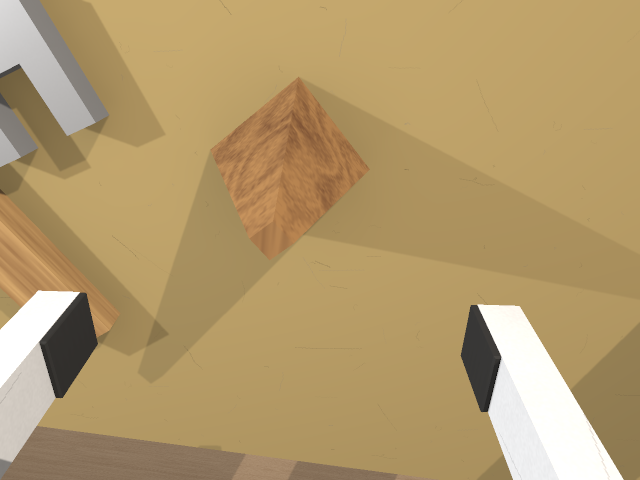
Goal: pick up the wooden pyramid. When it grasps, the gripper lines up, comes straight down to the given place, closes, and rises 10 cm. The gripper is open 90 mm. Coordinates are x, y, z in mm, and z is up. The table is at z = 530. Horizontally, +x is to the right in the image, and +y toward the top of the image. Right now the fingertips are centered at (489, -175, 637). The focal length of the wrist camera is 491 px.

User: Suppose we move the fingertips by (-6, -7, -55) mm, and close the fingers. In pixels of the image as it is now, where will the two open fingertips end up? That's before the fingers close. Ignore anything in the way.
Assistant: (148, 239) and (405, 247)

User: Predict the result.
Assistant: It slips out as the fingers close.

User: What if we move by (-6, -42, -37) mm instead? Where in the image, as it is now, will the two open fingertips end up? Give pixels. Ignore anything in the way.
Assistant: (145, 353) and (404, 361)

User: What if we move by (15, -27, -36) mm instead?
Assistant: (201, 320) and (472, 328)
